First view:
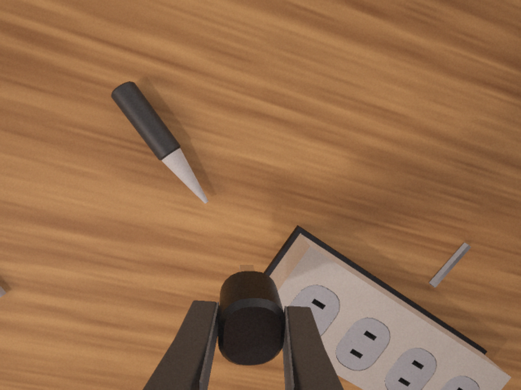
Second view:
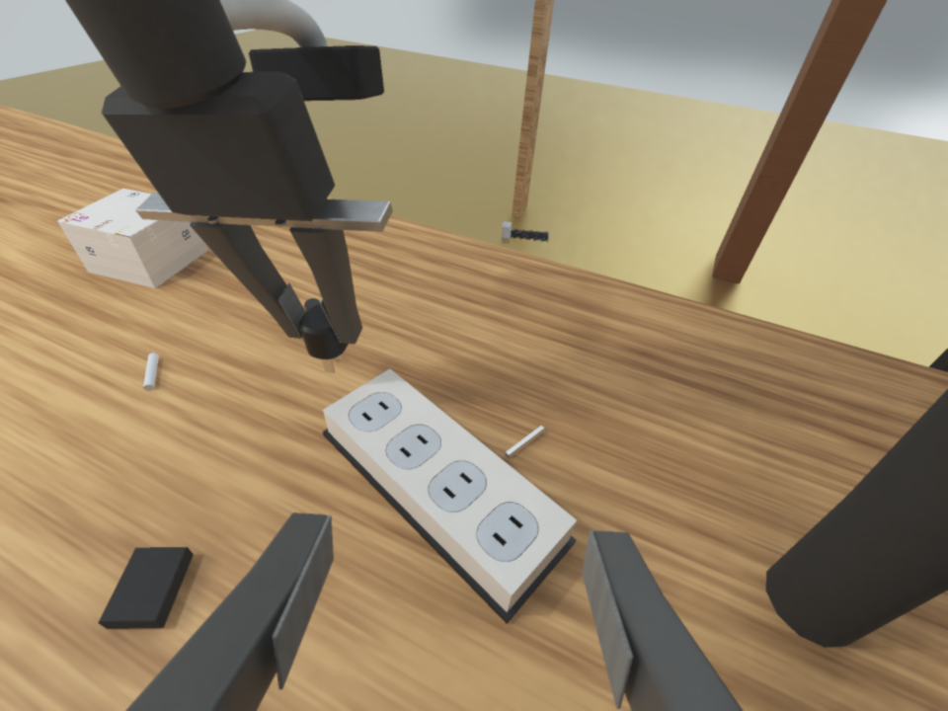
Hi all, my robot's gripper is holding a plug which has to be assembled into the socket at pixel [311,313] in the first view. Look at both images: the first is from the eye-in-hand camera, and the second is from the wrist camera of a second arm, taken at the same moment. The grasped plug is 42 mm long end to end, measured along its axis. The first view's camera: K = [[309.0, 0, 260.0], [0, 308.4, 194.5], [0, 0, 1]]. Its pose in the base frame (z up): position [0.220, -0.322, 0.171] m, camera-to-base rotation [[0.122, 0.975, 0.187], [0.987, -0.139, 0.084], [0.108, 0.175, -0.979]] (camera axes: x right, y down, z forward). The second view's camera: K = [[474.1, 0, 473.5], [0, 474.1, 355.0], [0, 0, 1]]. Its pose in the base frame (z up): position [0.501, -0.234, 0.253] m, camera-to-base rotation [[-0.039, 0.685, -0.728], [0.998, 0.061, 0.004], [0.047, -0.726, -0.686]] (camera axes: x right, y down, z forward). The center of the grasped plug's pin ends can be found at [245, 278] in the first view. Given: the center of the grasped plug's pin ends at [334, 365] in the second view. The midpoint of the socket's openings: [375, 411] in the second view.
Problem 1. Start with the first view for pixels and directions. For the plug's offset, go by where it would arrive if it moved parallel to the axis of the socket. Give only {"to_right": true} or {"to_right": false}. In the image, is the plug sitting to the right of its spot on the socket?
{"to_right": false}
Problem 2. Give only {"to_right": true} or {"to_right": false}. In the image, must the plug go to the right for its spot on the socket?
{"to_right": true}
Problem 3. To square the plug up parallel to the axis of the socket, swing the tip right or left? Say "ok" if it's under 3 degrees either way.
ok
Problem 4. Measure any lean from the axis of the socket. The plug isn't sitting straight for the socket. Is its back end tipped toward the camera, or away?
Away
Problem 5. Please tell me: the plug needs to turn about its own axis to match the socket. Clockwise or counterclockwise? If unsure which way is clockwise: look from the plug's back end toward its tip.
Clockwise
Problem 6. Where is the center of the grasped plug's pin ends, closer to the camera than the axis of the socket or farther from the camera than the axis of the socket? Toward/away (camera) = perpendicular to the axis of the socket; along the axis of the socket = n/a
Closer
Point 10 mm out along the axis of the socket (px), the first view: [317, 324]
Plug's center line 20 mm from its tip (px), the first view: [248, 301]
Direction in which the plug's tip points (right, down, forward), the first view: [-0.10, -0.22, 0.97]
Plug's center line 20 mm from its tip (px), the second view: [328, 342]
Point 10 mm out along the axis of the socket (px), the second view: [373, 400]
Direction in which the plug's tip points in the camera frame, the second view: [-0.03, 0.70, 0.71]
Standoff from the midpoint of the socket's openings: 8 mm
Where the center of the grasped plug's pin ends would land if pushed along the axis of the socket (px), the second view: [336, 373]
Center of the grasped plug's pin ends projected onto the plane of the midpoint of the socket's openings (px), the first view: [244, 271]
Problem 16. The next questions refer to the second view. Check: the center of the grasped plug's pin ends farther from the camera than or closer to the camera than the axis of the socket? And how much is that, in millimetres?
38 mm farther
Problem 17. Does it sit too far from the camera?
Yes.
